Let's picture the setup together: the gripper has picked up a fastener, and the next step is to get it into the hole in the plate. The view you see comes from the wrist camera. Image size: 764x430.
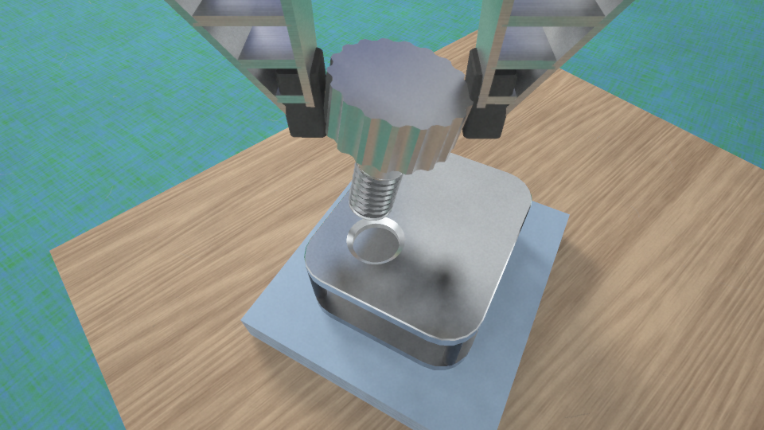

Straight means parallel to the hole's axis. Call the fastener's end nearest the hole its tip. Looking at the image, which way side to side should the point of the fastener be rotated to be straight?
Right
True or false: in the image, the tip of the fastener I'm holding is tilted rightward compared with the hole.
False
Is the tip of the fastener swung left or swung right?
It's swung left.
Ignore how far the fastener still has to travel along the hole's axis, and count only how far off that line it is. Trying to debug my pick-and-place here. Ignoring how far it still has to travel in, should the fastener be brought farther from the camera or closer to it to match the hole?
Closer
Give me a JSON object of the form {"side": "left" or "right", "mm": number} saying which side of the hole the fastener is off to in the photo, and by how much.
{"side": "left", "mm": 1.3}
